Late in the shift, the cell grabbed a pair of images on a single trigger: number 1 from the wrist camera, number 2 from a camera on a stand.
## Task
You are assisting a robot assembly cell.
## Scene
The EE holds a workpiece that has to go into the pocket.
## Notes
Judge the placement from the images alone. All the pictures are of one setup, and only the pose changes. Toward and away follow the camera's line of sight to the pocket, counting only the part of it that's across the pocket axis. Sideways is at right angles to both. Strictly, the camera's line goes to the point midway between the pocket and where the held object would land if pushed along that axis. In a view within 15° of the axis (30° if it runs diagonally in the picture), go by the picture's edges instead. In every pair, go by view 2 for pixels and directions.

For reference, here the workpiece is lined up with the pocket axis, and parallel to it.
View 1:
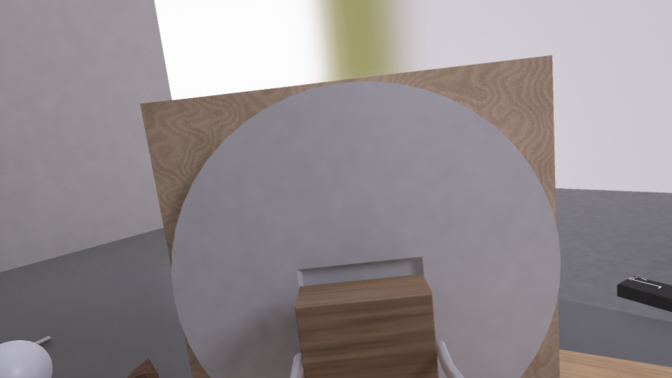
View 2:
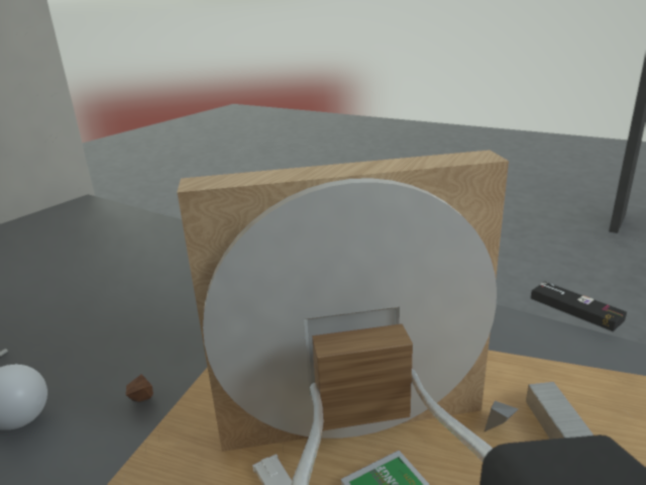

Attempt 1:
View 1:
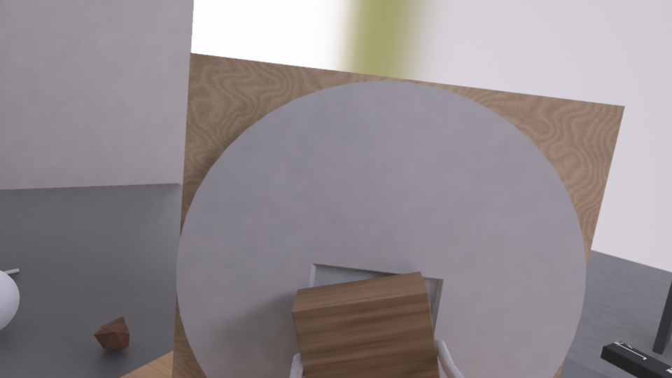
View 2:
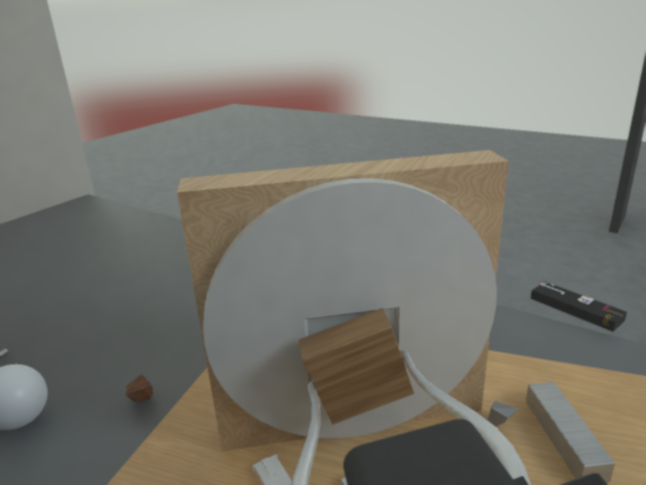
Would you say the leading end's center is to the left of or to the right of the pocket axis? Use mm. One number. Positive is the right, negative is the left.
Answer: -0.6

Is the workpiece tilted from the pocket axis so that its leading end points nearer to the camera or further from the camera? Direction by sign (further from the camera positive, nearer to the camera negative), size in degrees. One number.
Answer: 0

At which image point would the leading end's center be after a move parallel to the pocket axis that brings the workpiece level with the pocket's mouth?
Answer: [352, 352]

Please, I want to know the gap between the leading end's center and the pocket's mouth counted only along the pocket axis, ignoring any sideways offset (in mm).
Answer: 3.8

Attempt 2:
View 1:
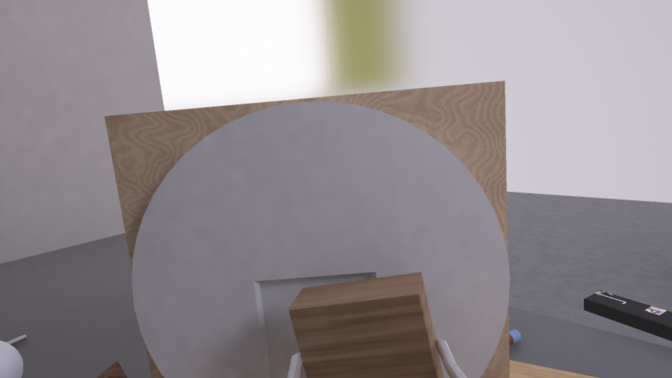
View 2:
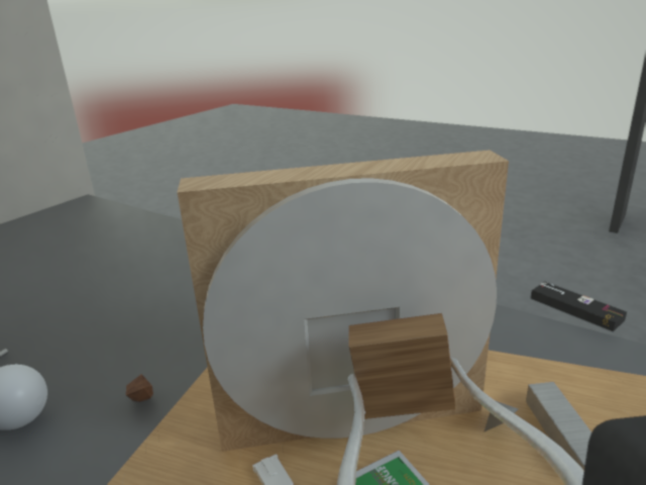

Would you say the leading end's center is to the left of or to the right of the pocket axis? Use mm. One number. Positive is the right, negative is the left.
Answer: 26.5

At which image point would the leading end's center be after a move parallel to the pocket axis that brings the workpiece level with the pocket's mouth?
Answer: [392, 338]

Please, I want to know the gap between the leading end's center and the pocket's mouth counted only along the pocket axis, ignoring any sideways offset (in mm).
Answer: 18.2

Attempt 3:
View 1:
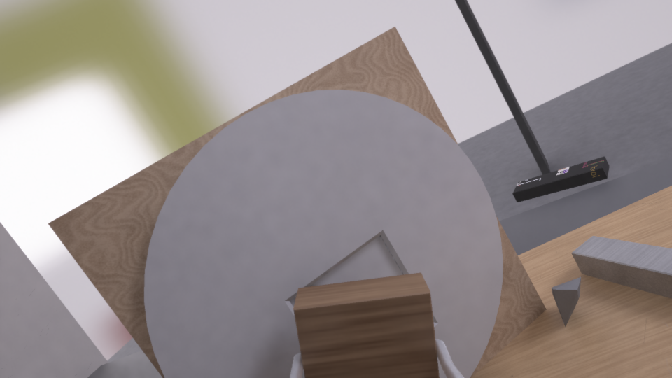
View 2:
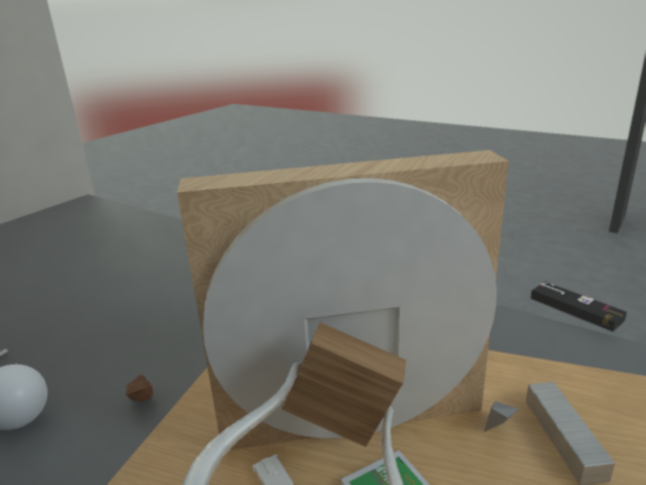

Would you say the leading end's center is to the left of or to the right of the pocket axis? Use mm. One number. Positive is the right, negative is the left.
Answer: -8.5

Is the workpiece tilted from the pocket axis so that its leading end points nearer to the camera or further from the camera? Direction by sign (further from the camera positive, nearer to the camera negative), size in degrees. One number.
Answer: 6

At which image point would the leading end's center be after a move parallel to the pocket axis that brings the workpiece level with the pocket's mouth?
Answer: [340, 354]

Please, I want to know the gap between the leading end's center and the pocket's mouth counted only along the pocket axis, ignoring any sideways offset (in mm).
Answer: 19.2
